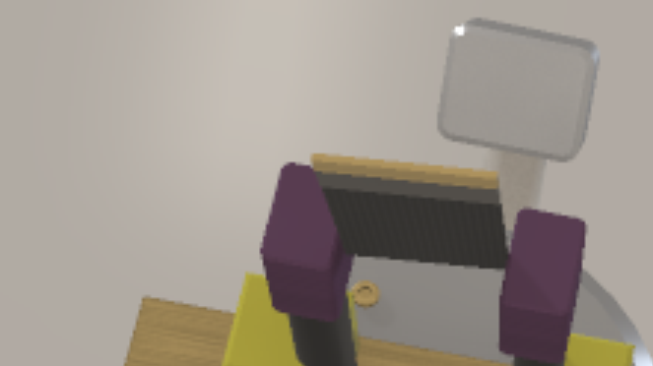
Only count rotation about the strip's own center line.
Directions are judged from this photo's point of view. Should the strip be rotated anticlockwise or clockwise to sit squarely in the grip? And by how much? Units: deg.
Clockwise, 5°
